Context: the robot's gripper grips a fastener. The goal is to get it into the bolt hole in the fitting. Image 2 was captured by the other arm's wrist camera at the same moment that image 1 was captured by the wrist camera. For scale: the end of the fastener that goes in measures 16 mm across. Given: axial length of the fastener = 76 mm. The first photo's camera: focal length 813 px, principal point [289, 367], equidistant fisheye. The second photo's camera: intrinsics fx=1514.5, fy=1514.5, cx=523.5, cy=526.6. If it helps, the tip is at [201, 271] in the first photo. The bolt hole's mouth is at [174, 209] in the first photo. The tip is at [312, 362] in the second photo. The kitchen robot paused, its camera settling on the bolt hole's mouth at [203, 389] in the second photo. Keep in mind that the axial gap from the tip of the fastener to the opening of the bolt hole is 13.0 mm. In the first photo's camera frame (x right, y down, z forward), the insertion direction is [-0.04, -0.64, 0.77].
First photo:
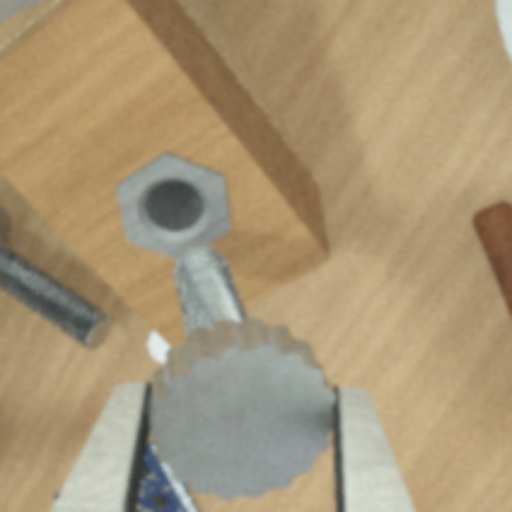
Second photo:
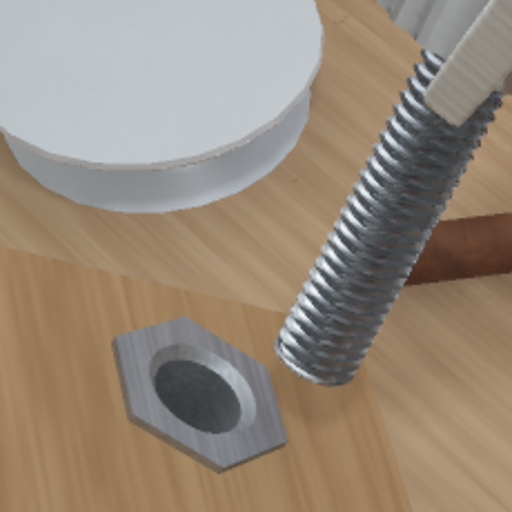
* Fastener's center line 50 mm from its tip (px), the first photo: [227, 361]
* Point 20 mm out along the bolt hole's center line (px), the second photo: [255, 316]
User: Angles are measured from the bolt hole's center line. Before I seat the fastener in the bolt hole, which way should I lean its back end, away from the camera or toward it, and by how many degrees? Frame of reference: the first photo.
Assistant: Away from the camera, by 9.5 degrees.
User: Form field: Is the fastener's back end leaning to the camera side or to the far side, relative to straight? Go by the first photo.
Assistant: The back end leans 9.5° to the camera side.
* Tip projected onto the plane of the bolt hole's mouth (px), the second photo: [277, 406]
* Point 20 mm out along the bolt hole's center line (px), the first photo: [168, 245]
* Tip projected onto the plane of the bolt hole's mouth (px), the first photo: [203, 247]
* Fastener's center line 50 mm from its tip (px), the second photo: [437, 124]
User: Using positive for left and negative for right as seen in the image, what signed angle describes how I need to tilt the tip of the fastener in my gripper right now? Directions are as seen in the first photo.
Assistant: -8.3°
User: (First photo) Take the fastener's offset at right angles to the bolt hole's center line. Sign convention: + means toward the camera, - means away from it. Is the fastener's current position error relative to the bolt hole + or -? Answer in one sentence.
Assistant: The error is -.
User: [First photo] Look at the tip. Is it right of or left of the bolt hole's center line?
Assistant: Right
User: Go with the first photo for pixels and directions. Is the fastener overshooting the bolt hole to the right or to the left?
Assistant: right
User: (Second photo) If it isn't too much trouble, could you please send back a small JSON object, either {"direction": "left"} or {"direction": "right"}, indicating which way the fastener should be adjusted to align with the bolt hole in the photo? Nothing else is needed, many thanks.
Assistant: {"direction": "left"}
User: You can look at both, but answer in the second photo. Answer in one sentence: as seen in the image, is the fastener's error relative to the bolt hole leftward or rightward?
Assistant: Its error is rightward.
